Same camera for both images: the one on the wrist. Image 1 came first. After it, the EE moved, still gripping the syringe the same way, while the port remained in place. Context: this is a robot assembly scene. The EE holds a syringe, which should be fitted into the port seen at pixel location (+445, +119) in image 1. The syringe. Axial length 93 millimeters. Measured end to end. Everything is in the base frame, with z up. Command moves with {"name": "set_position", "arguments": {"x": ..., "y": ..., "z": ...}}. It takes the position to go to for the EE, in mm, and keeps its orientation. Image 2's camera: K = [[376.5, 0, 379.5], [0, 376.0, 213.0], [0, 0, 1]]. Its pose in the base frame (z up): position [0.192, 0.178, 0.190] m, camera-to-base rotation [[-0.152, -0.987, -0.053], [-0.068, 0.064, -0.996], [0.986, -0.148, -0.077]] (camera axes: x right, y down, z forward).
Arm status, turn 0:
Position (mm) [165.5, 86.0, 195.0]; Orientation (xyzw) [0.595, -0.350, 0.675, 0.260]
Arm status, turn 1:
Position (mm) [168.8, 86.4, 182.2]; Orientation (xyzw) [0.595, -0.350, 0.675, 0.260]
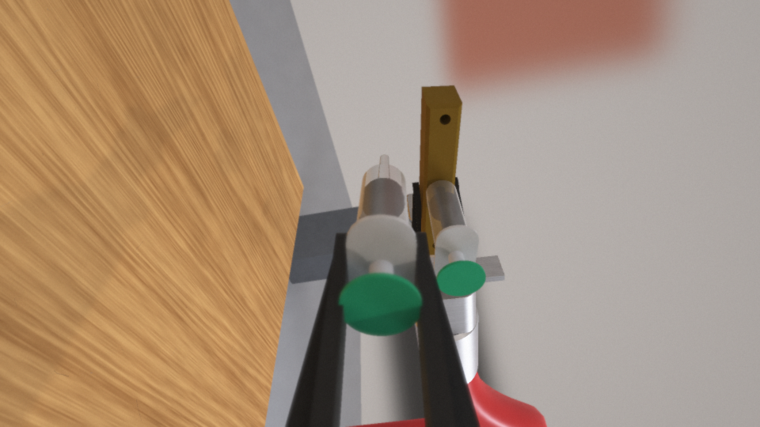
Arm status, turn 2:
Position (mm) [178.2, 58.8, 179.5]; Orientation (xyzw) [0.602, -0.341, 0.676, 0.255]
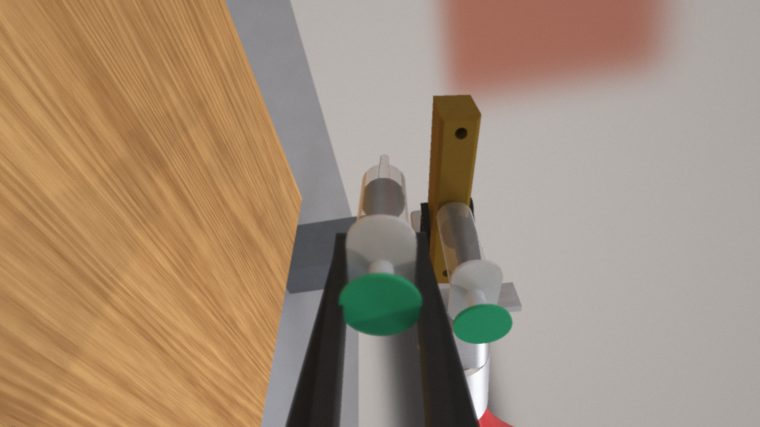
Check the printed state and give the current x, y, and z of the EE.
[178.2, 58.8, 179.5]
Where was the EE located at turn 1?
[168.8, 86.4, 182.2]
